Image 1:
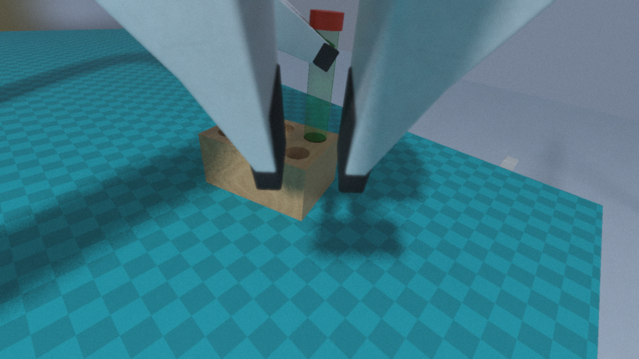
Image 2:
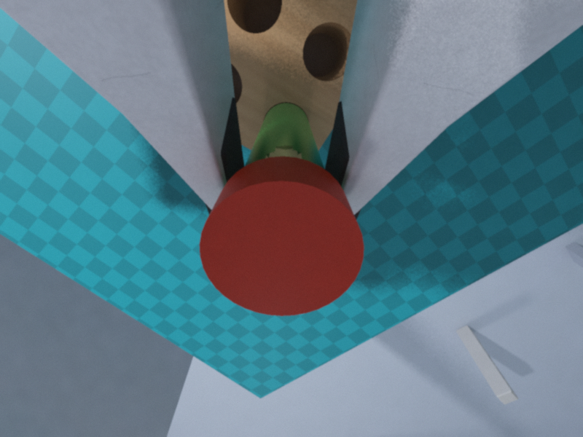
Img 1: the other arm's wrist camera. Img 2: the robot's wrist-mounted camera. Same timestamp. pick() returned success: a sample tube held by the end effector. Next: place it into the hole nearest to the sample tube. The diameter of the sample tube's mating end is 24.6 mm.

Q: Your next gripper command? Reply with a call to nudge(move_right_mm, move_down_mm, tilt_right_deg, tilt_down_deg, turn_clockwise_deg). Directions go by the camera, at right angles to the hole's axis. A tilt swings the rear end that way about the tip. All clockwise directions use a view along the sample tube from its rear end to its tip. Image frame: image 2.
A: nudge(0.0, 0.0, 0, 0, 0)
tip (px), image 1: (315, 137)
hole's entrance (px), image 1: (315, 137)
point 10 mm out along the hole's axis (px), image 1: (316, 128)
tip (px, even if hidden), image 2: (286, 126)
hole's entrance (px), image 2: (286, 126)
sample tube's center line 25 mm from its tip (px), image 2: (285, 137)
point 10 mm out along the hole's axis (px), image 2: (285, 130)
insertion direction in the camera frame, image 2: [0.02, -0.46, 0.89]
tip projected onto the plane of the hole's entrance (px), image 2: (286, 126)
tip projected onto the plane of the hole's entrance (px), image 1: (315, 137)
